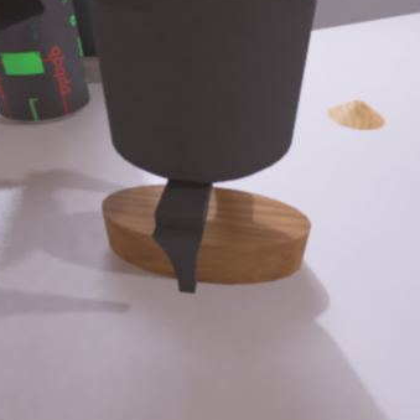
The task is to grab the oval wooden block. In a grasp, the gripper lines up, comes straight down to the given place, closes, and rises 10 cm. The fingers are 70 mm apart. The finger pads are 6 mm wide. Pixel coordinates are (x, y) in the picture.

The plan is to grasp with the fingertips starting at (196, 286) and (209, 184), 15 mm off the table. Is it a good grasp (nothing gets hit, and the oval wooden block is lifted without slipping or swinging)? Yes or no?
Yes
